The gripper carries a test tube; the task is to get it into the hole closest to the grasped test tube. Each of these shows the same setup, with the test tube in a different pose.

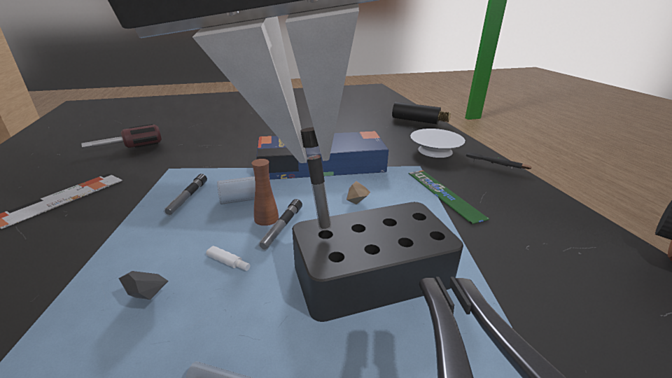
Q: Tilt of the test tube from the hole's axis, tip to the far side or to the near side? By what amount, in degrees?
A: near side, 7.7°
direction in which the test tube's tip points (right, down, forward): [0.13, 0.92, 0.37]

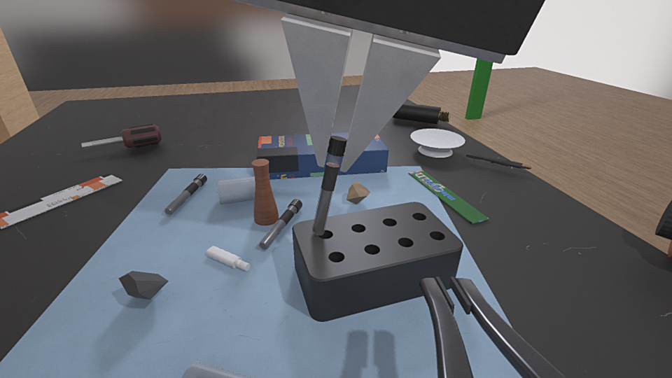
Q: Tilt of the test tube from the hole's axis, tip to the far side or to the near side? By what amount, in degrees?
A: near side, 7.9°
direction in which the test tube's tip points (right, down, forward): [-0.21, 0.91, 0.35]
